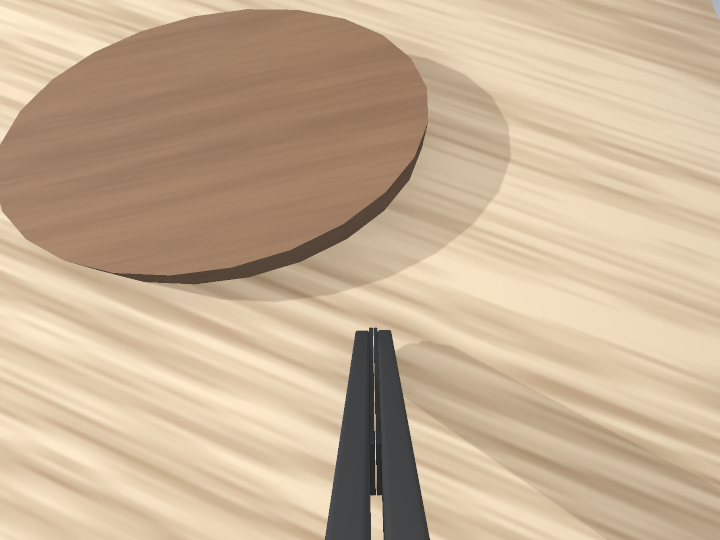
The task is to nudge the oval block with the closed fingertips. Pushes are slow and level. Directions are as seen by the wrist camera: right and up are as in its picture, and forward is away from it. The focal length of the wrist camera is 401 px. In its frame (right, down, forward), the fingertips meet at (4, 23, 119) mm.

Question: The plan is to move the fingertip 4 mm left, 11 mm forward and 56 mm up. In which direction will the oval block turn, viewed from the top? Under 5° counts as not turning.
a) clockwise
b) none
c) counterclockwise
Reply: c

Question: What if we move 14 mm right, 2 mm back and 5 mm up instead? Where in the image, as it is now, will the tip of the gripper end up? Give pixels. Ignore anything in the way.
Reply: (422, 331)

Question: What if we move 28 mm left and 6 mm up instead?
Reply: (277, 327)

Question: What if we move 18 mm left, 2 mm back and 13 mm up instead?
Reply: (311, 304)

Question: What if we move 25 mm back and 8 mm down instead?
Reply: (377, 404)

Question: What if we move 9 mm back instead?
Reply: (374, 354)
